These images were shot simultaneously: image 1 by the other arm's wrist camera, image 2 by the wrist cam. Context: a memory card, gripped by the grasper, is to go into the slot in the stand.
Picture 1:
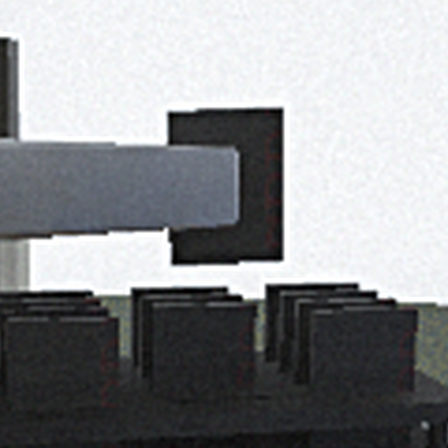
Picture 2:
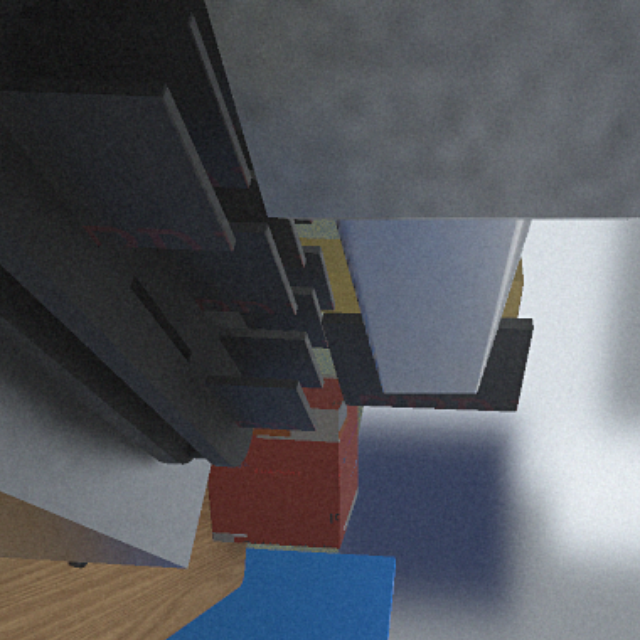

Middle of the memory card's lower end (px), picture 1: (227, 264)
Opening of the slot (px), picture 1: (216, 399)
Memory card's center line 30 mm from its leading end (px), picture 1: (224, 118)
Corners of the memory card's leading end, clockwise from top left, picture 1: (169, 265), (282, 260), (284, 262), (170, 267)
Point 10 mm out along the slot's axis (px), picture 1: (216, 355)
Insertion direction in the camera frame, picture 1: [0.00, 0.97, 0.23]
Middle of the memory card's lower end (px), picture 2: (335, 363)
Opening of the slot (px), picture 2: (164, 323)
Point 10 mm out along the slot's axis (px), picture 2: (220, 326)
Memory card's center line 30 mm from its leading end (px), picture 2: (512, 369)
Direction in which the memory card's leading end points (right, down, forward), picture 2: [-1.00, -0.04, 0.06]
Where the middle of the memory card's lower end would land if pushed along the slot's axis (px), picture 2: (155, 354)
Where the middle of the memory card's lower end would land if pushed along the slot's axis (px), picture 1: (223, 407)
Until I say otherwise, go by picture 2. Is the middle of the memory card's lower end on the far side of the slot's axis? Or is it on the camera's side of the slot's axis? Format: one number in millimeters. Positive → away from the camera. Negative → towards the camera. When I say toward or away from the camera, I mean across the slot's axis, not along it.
-3
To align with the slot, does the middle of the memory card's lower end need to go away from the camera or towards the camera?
Away
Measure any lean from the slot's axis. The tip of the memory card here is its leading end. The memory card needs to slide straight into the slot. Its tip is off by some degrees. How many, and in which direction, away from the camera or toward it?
2.0 degrees, away from the camera.
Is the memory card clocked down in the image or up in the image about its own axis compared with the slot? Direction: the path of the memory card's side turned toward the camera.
Up
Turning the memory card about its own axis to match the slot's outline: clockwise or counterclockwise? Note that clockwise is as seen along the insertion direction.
Counterclockwise
